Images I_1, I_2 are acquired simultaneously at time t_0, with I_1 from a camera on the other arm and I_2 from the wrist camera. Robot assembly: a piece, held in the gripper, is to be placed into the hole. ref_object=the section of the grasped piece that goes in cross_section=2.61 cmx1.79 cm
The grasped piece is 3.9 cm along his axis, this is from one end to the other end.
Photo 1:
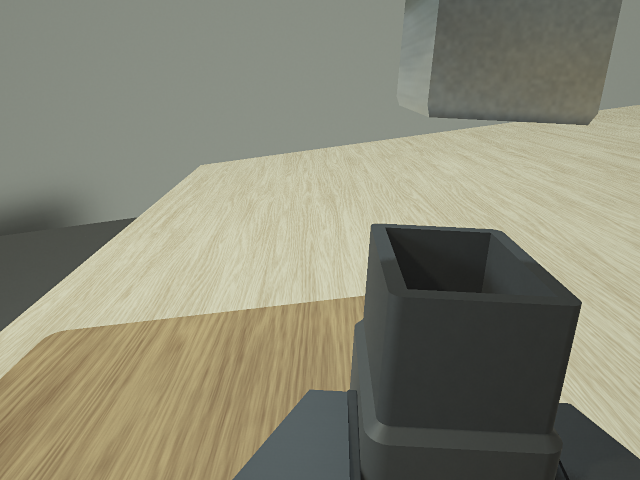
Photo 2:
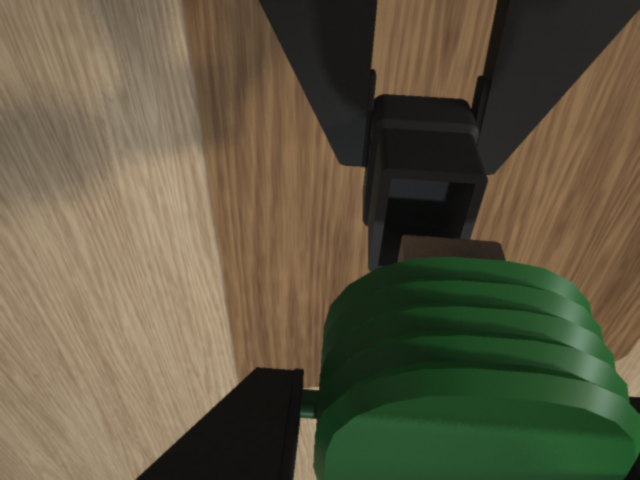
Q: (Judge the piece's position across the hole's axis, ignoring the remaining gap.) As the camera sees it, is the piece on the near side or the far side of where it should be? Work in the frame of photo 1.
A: the near side

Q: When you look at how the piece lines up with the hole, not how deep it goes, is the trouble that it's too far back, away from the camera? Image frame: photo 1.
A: No

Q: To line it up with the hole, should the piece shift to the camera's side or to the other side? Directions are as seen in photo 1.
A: the other side
